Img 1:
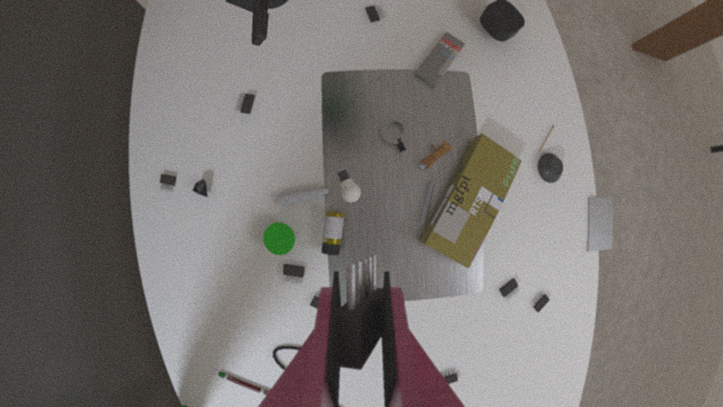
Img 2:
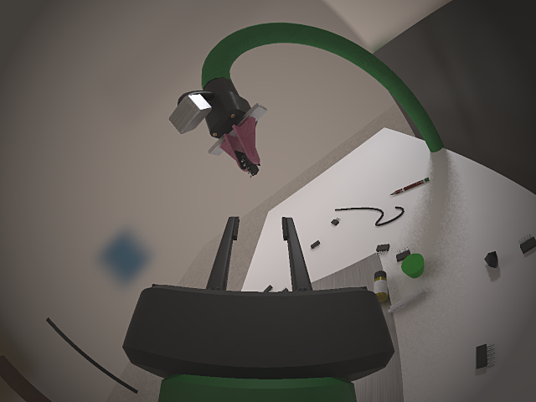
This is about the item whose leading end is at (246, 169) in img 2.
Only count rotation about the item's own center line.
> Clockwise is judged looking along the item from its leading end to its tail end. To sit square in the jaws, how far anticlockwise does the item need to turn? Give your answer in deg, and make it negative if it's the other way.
15
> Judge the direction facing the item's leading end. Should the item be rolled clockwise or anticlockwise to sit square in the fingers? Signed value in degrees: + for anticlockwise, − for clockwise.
15
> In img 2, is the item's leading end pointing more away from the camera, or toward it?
Toward
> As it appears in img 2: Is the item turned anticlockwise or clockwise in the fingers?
Clockwise
